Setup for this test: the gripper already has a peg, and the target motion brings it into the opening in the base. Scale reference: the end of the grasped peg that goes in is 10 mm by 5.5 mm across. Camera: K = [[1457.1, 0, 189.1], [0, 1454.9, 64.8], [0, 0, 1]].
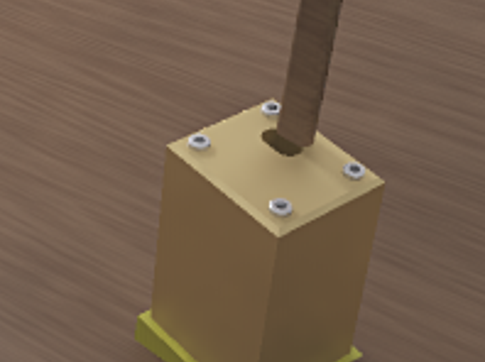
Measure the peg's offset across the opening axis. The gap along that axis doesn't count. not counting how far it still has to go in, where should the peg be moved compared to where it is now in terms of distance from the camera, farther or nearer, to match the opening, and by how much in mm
nearer, 3.2 mm
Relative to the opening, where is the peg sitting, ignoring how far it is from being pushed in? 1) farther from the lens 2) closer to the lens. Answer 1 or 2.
1
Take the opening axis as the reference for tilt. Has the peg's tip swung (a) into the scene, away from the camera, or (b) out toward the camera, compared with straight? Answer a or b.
a
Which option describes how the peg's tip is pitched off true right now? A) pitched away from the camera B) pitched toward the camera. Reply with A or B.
A
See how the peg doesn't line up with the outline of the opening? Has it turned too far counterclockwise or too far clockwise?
counterclockwise
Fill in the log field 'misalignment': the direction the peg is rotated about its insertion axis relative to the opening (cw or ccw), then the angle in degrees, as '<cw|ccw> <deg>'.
ccw 14
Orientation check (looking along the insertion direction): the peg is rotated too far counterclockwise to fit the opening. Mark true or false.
True
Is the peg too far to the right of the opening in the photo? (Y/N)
Y
